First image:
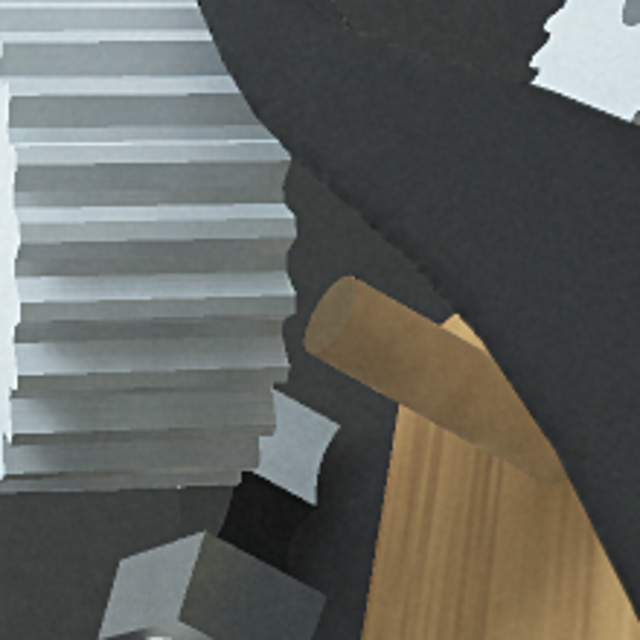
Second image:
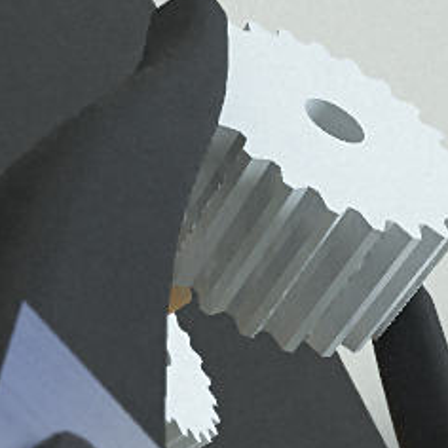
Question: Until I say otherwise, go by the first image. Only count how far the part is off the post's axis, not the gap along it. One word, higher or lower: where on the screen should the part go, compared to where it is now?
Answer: lower

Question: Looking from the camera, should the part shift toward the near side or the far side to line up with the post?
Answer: Far side

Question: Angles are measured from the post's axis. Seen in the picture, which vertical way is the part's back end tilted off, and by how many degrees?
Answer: Down, 29.7°

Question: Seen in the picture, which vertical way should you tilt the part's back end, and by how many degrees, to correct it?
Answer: Up, 29.7°
